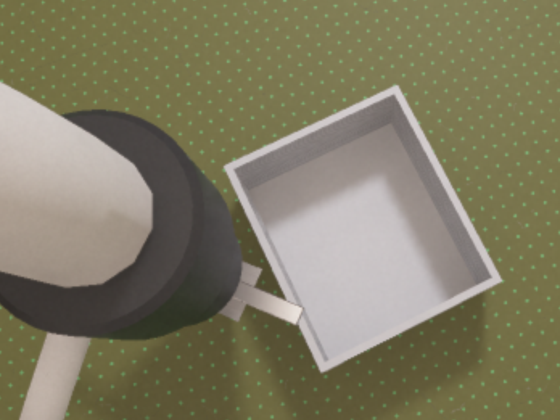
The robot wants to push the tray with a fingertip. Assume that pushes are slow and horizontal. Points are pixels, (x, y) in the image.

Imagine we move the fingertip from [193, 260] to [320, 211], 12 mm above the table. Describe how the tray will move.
It slides, and turns clockwise by about 15° (seen from above).
